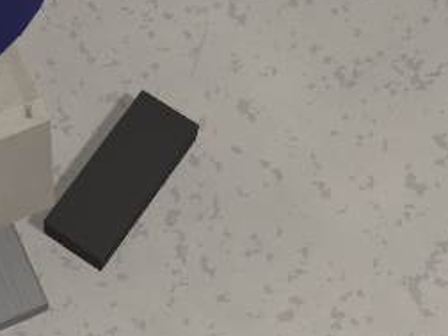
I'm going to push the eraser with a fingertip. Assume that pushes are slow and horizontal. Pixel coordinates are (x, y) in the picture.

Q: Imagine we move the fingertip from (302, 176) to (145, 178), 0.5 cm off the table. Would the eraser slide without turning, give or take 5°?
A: No
